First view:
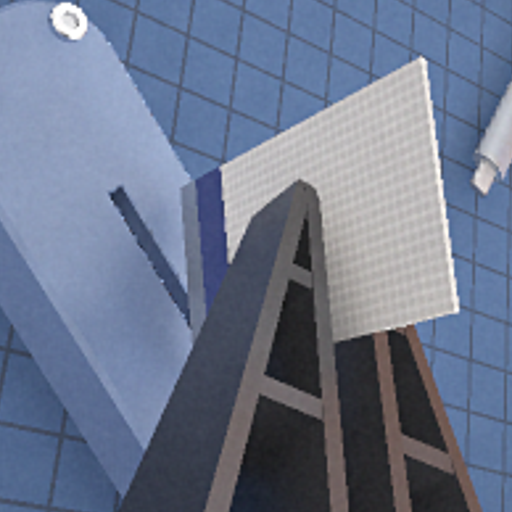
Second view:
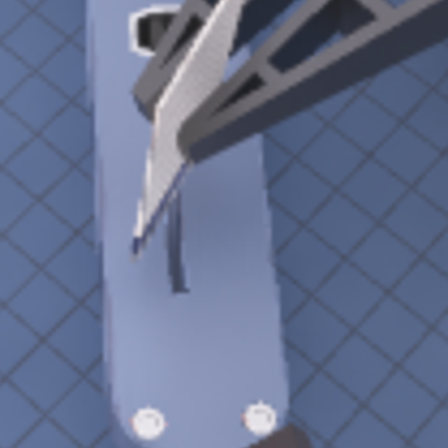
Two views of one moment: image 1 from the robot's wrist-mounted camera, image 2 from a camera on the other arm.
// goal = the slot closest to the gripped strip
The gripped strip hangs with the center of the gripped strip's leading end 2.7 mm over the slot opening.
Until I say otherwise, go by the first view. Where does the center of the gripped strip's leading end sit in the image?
(190, 281)

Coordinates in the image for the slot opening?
(169, 276)

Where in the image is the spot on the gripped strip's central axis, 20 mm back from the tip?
(277, 246)

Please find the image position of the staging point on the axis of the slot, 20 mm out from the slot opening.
(252, 241)

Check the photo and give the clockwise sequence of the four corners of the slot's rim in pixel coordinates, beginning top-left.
(109, 193), (122, 185), (226, 357), (214, 366)

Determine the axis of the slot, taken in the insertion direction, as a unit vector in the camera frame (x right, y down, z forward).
[-0.59, 0.22, 0.78]

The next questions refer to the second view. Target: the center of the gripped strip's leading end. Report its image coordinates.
(169, 200)

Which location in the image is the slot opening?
(173, 217)

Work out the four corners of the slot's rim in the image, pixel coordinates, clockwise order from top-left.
(160, 145), (174, 144), (186, 291), (172, 292)

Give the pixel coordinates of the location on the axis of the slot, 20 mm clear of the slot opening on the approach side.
(187, 158)

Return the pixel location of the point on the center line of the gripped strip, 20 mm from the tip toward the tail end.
(182, 139)

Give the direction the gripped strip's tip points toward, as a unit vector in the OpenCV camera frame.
[0.02, 0.29, 0.96]

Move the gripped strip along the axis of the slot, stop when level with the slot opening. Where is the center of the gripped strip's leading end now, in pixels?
(167, 207)

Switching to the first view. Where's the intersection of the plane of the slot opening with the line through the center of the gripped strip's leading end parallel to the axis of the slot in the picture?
(180, 285)

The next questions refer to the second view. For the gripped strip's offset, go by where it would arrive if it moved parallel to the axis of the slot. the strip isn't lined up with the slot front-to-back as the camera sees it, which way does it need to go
forward, toward the camera

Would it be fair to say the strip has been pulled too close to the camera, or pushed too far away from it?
pushed

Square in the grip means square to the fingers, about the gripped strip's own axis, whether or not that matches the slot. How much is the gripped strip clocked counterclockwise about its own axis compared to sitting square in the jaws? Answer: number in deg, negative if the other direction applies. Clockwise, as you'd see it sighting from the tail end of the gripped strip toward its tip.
21

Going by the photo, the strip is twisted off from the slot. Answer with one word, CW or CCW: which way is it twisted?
CW

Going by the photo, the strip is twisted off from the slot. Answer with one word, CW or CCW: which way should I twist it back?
CCW

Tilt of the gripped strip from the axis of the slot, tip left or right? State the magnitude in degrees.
0°

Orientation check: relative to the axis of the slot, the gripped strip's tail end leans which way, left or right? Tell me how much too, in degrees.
0°

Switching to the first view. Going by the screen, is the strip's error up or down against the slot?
The error is down on the screen.

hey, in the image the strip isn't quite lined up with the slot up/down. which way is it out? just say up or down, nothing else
down
